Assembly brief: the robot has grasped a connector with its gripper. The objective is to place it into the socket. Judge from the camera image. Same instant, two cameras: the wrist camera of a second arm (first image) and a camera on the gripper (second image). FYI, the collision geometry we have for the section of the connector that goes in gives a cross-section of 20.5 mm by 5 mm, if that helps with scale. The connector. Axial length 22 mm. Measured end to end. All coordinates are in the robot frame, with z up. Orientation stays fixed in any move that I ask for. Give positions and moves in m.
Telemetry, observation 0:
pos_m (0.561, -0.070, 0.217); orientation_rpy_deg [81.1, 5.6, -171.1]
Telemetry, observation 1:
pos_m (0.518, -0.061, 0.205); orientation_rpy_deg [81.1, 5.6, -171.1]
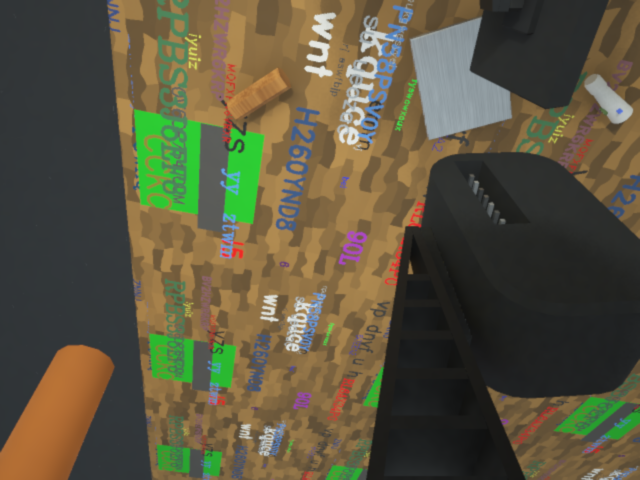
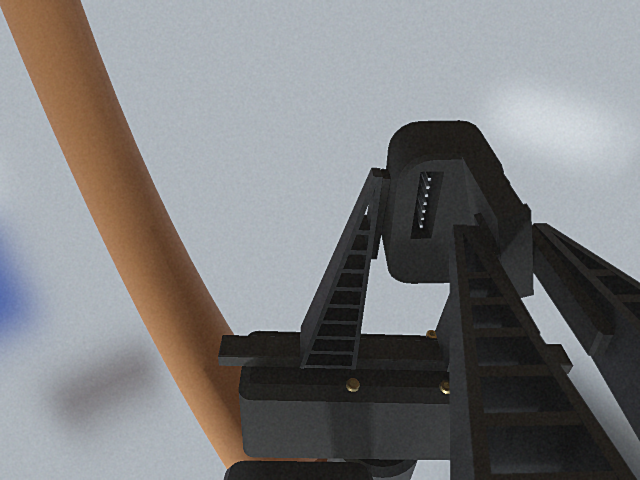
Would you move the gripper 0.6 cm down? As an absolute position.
(0.518, -0.061, 0.199)
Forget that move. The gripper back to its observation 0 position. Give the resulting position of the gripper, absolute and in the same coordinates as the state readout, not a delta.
(0.561, -0.070, 0.217)
